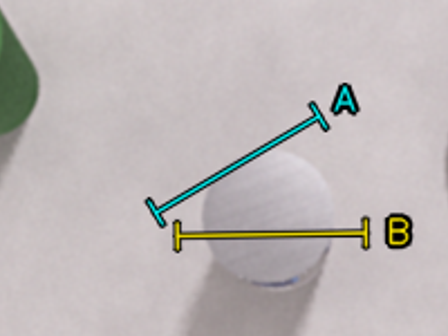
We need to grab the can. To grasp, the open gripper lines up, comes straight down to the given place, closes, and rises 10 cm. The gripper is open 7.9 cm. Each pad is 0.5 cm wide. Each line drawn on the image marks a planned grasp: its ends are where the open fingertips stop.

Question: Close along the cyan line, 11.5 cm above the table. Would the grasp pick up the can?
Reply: No
